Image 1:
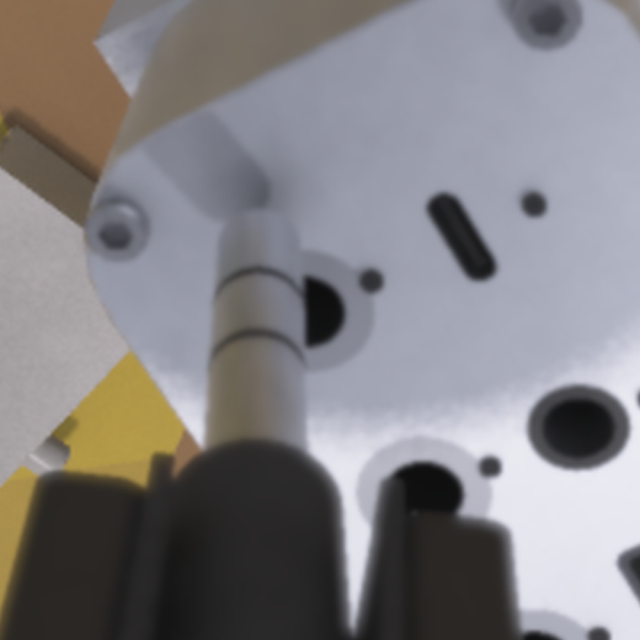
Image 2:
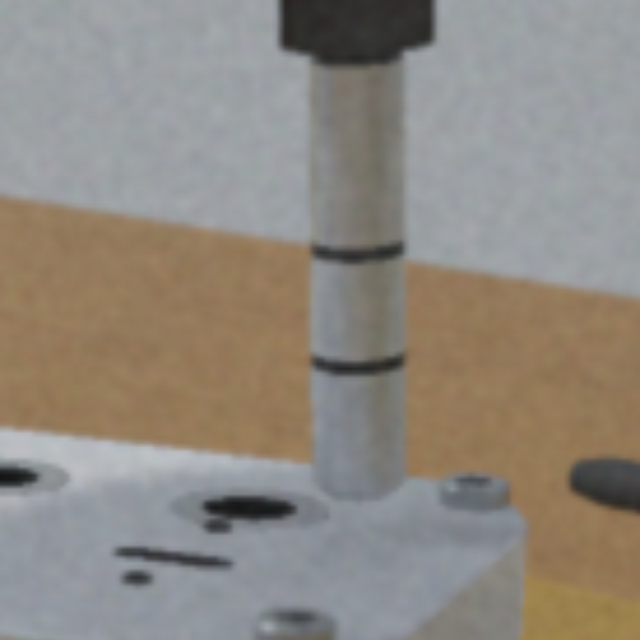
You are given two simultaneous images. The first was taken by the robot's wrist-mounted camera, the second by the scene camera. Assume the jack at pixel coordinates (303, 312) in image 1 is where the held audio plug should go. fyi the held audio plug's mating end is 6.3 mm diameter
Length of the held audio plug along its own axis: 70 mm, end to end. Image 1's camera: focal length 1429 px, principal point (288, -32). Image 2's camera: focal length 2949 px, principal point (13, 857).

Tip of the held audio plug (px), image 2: (359, 492)
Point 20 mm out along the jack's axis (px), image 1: (286, 480)
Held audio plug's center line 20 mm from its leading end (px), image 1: (256, 402)
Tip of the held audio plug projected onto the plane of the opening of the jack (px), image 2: (357, 526)
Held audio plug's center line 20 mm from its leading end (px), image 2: (357, 199)
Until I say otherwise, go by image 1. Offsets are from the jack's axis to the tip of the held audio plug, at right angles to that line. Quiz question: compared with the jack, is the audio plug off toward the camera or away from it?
Toward it
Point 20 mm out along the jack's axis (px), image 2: (260, 221)
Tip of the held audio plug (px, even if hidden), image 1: (259, 239)
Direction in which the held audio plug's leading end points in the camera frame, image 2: [0.05, 0.91, 0.40]
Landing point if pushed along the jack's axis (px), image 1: (262, 224)
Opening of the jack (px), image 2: (249, 508)
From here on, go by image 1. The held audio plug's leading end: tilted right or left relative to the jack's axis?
Left
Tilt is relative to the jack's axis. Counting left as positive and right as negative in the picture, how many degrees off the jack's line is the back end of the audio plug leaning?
-4°
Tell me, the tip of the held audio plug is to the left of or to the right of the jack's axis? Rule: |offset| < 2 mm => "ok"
Left
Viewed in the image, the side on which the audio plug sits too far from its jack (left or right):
Left
